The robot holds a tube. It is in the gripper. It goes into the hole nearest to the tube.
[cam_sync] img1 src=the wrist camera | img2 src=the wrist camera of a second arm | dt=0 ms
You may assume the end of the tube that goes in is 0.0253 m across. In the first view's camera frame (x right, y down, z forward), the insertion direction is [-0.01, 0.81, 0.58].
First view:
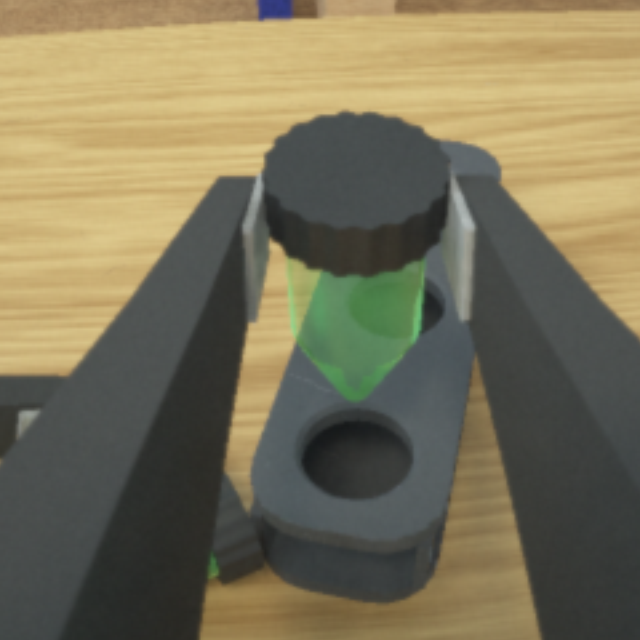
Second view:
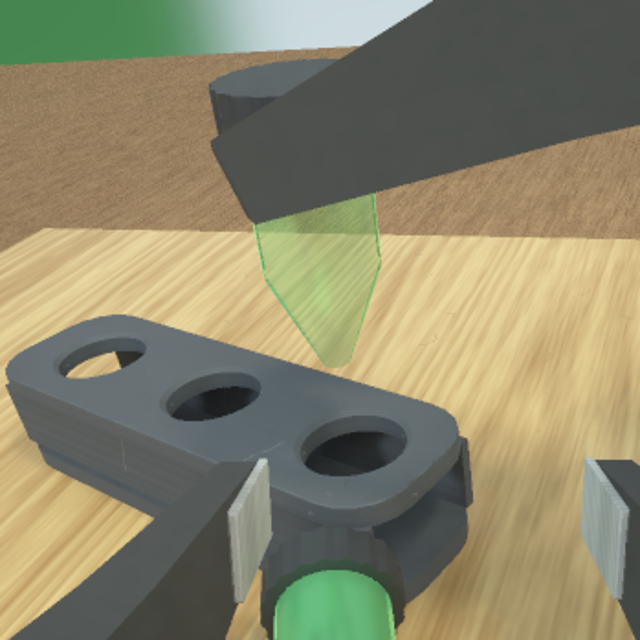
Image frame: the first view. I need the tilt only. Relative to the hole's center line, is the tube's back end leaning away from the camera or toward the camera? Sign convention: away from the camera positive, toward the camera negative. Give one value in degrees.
-2
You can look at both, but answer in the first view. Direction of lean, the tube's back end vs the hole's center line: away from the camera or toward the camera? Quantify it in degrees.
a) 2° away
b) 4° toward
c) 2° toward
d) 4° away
c
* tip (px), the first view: (355, 389)
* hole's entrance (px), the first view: (357, 449)
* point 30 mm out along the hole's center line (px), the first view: (357, 366)
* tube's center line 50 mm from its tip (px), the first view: (356, 214)
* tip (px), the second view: (337, 360)
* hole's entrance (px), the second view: (352, 440)
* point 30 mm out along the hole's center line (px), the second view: (332, 330)
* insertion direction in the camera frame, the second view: [0.10, 0.82, 0.57]
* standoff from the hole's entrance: 22.6 mm
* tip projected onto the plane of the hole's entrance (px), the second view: (352, 441)
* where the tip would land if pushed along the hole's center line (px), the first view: (354, 449)
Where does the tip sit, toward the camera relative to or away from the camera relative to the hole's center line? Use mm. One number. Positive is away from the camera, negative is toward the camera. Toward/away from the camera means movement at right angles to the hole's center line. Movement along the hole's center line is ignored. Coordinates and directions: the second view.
-0.5
